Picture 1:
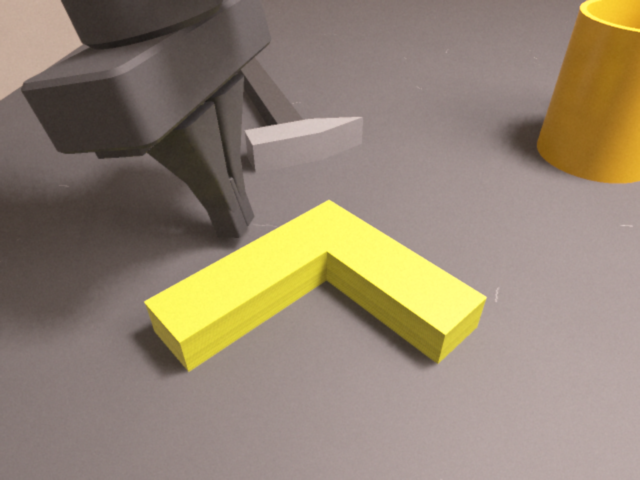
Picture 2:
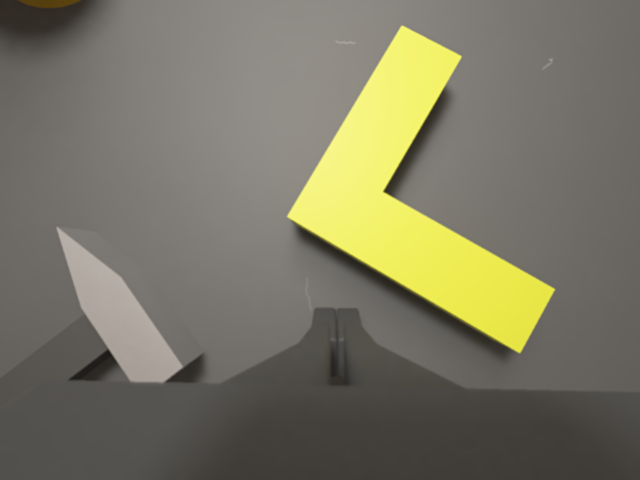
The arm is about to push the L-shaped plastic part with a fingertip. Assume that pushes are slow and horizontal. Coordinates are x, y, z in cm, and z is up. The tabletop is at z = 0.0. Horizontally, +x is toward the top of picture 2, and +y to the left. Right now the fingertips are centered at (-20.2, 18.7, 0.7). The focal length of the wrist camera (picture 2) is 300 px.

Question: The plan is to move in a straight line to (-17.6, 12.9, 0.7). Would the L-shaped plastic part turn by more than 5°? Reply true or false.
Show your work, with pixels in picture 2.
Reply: The push goes from (336, 323) to (463, 265).
In picture 2, it goes mostly right.
The center of mass is at (402, 199).
The push's line passes below the center of mass.
Pushing right, below the center of mass, turns it counterclockwise.
Answer: true
